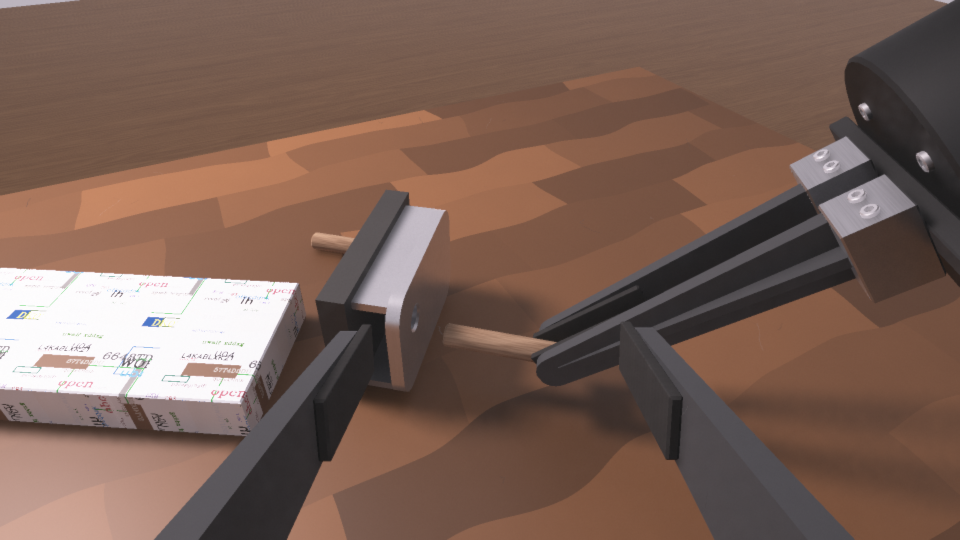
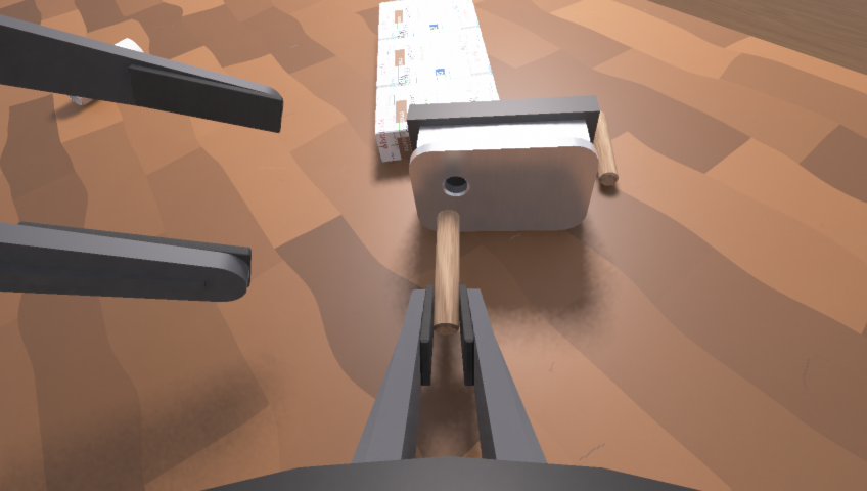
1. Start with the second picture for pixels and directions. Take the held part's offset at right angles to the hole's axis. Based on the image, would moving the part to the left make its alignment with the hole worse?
Yes
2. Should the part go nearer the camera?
Yes
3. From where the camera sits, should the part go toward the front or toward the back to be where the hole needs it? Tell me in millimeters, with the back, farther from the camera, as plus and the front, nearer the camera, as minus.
-3.7 mm
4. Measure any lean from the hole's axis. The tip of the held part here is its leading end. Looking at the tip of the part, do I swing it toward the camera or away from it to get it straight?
Away
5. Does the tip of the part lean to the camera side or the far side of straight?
It leans to the camera side, by 4°.
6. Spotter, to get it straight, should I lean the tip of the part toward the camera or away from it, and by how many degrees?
Away from the camera, 4°
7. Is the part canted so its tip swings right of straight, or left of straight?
Left
